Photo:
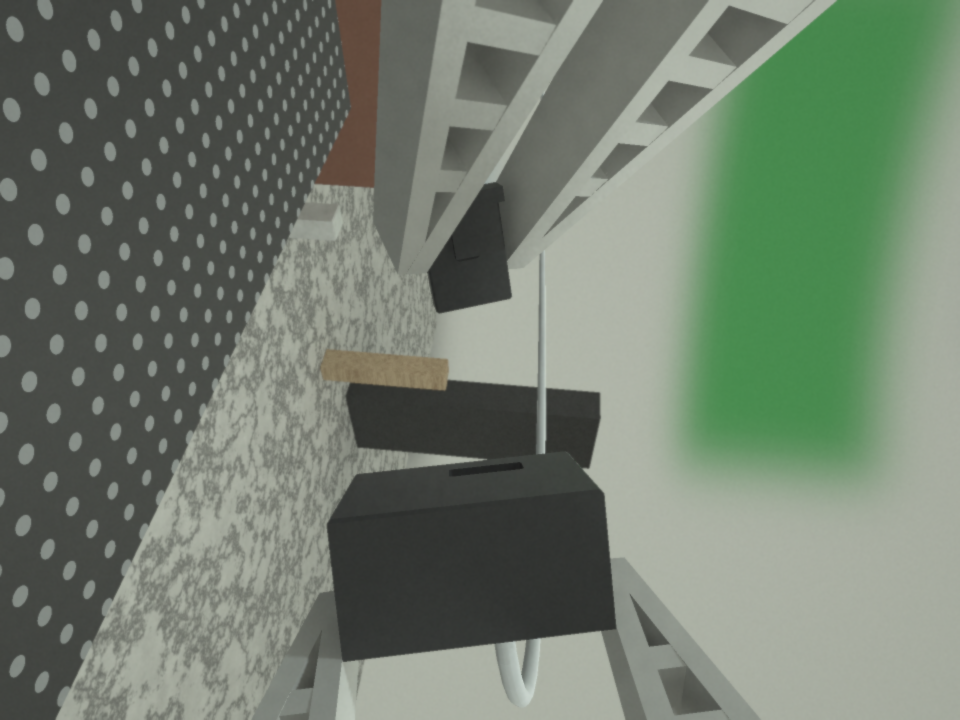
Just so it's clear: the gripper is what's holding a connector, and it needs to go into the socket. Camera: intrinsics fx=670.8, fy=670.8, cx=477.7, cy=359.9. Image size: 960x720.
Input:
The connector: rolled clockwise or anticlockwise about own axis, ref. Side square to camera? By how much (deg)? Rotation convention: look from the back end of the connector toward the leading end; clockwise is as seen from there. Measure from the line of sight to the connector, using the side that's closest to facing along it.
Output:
Anticlockwise, 7°
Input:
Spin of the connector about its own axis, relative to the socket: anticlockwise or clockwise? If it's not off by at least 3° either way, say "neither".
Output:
Anticlockwise
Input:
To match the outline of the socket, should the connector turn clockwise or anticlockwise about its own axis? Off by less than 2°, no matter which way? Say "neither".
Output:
Clockwise
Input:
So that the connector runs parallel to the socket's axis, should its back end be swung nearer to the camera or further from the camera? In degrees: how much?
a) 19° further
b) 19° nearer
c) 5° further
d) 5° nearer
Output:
a
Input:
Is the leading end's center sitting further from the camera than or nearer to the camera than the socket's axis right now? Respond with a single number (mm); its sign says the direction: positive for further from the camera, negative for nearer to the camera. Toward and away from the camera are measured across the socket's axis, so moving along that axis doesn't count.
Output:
-4
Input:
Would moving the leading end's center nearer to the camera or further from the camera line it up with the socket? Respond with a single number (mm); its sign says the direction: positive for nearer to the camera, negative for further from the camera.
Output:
-4
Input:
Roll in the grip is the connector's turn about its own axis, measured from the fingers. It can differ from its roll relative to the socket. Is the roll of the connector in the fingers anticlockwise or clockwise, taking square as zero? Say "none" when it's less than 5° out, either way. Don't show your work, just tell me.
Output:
Clockwise
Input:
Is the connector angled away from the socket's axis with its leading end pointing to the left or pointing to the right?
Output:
Right
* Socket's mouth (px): (485, 469)
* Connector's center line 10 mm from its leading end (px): (461, 234)
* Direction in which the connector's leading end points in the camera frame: [0.16, 0.91, 0.38]
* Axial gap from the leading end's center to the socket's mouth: 25 mm
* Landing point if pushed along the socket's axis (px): (490, 475)
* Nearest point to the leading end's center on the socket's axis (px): (469, 303)
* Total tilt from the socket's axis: 19°
